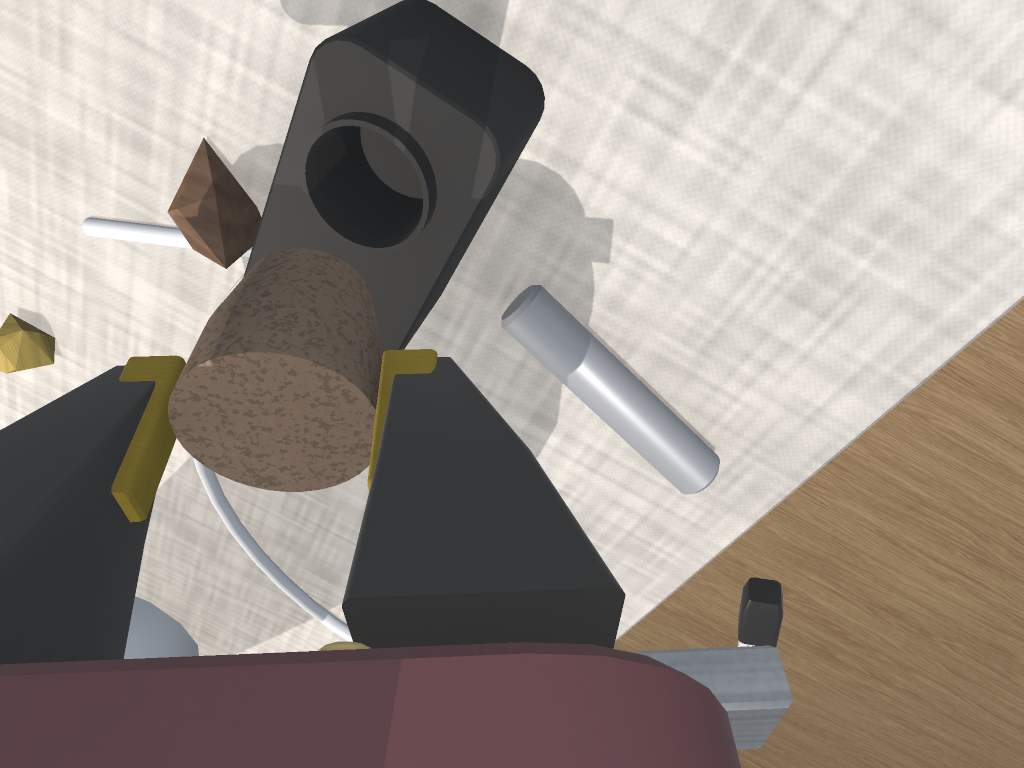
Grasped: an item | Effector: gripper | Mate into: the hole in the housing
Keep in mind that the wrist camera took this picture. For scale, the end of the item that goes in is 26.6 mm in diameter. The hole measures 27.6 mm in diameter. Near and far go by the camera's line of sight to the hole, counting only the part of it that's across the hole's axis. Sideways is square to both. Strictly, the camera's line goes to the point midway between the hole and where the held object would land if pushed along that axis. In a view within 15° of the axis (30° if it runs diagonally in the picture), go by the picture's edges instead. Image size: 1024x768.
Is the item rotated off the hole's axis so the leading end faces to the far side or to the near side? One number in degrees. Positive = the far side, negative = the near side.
9
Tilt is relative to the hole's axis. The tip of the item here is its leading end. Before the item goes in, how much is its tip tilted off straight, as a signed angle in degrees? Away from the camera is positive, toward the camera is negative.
+9°
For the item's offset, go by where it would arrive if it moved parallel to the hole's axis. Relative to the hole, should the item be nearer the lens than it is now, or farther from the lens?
Farther
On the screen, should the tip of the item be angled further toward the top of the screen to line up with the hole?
No
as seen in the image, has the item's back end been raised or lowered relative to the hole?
it's been lowered.
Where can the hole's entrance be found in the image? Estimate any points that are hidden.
[363, 190]
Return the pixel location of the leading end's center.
[309, 301]
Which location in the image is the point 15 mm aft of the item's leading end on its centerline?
[294, 362]
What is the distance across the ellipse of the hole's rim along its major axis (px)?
134
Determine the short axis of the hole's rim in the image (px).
104
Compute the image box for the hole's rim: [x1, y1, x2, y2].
[305, 125, 423, 247]
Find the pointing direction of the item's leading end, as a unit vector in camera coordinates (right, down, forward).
[-0.05, -0.71, 0.71]
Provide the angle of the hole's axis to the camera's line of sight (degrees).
35
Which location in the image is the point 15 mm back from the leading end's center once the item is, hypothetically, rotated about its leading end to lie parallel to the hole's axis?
[261, 351]
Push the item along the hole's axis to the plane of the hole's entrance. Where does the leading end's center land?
[413, 191]
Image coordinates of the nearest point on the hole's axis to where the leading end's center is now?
[248, 296]
